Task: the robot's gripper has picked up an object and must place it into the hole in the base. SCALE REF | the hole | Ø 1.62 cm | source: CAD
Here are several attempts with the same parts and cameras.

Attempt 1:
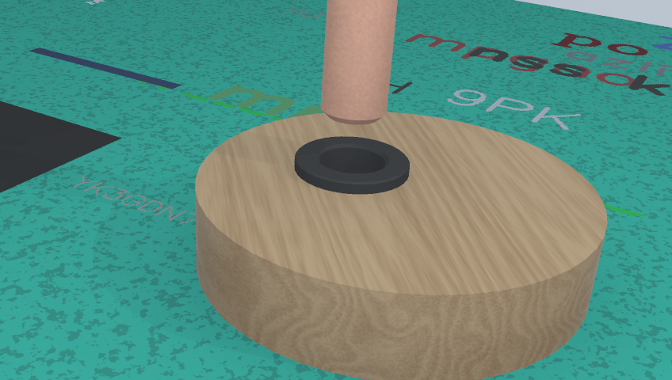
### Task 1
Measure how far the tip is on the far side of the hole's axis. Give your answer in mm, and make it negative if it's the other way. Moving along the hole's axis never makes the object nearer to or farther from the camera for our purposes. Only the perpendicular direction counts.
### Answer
+2.5
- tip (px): (353, 115)
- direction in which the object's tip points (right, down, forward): [-0.07, 0.91, 0.41]

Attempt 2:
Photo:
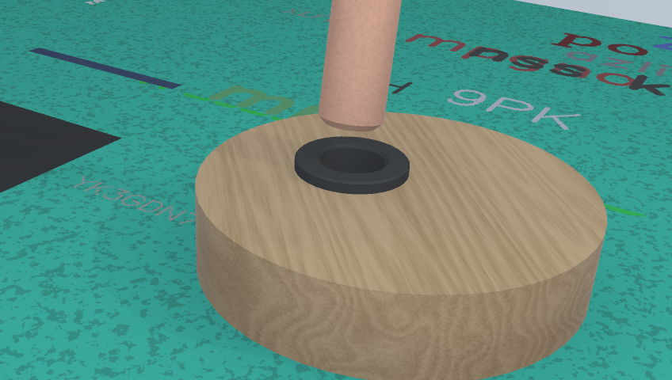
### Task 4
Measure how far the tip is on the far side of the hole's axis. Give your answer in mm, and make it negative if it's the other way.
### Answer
+1.8
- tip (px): (350, 124)
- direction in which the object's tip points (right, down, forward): [-0.13, 0.95, 0.30]

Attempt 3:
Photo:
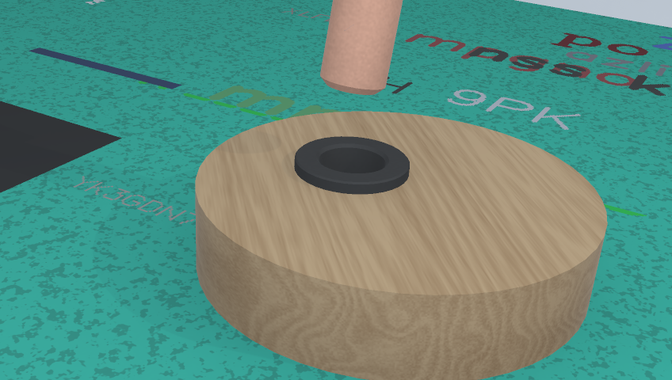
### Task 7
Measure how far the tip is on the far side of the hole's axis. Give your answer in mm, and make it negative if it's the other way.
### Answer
+4.4
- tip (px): (351, 87)
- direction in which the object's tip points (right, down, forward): [-0.17, 0.93, 0.32]

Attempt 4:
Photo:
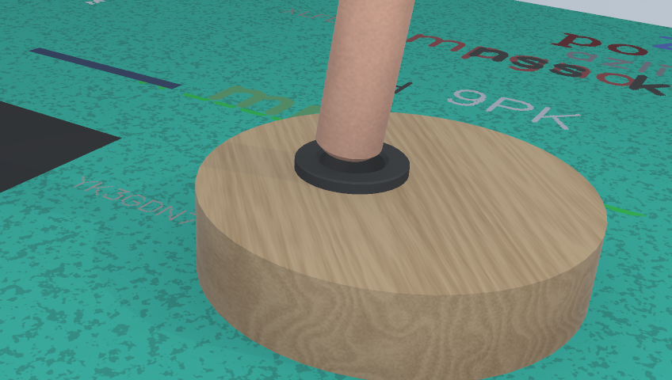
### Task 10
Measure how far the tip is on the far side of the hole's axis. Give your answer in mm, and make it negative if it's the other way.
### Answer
-4.3
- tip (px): (347, 148)
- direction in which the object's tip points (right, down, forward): [-0.16, 0.84, 0.52]

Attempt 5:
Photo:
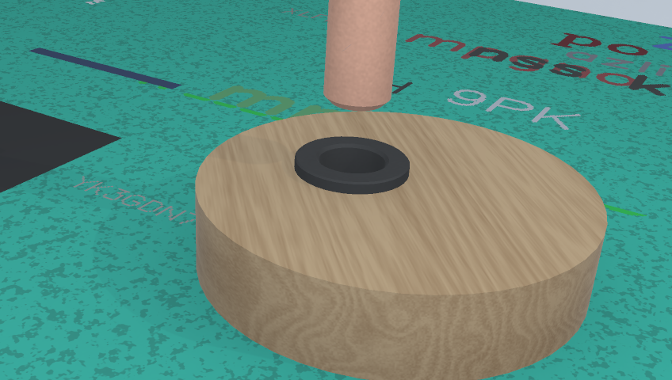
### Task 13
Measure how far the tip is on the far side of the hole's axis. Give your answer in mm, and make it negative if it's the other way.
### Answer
0.0
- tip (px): (356, 101)
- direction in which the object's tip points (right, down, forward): [-0.06, 0.90, 0.44]

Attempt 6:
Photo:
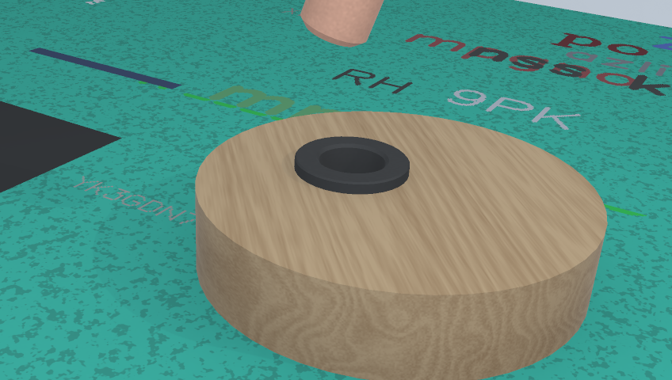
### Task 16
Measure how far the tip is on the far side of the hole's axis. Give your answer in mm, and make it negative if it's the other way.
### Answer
-3.2
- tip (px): (331, 33)
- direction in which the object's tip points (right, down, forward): [-0.36, 0.81, 0.46]

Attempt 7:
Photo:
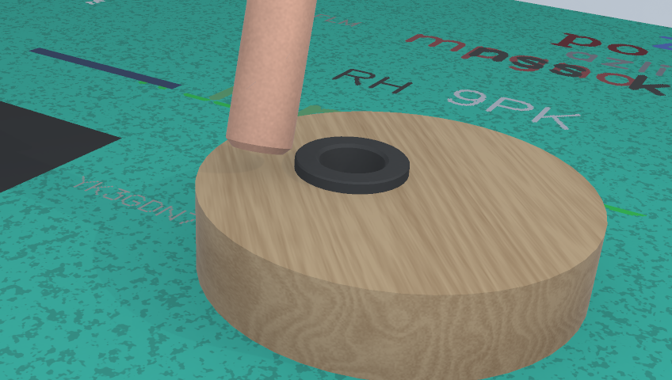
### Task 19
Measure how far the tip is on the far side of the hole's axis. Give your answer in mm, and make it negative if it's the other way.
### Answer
-3.1
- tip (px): (257, 149)
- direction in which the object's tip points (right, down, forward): [-0.17, 0.98, 0.13]

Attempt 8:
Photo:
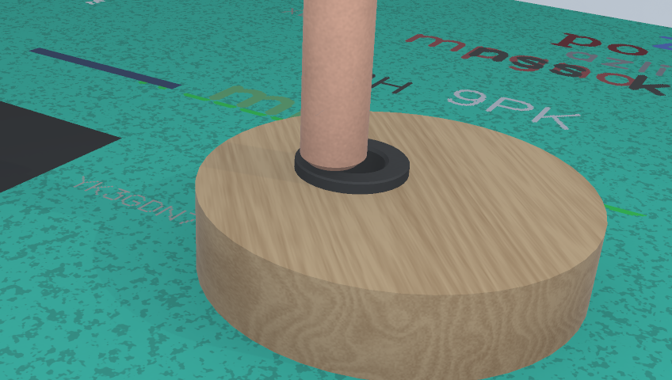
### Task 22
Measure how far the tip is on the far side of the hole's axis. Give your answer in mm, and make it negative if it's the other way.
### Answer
-3.9
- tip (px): (333, 159)
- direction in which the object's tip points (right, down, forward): [-0.04, 0.88, 0.48]
